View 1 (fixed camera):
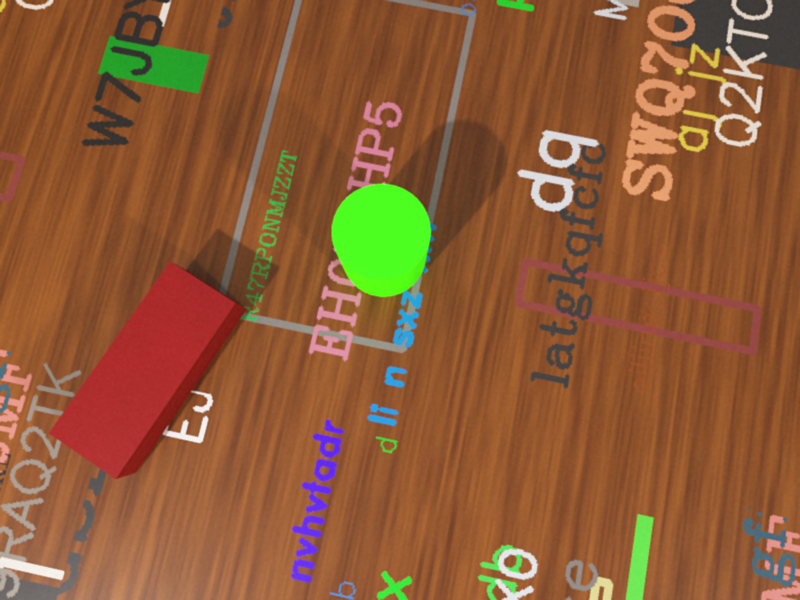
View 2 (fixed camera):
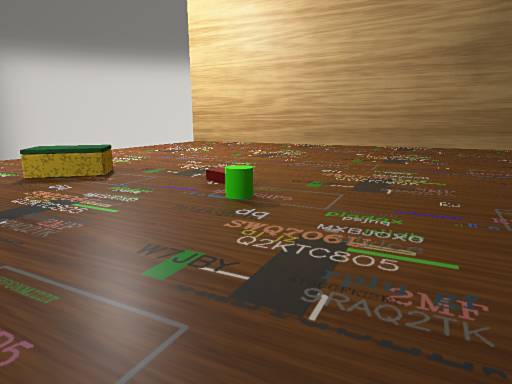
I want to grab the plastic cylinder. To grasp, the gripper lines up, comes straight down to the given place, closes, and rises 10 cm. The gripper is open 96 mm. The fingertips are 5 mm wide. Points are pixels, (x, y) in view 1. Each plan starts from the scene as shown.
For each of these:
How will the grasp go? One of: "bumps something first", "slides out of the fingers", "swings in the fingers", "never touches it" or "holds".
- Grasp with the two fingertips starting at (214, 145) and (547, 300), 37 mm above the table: never touches it
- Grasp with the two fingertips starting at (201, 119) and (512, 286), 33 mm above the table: never touches it
